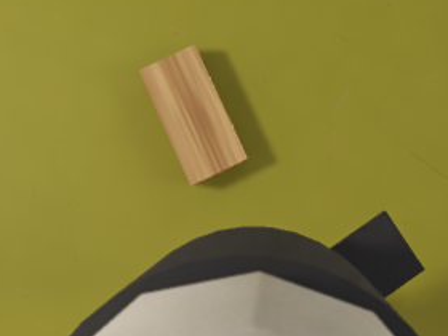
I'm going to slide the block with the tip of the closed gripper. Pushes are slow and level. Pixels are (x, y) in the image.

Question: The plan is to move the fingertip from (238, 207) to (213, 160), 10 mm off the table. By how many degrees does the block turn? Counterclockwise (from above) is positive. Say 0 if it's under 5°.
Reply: 0
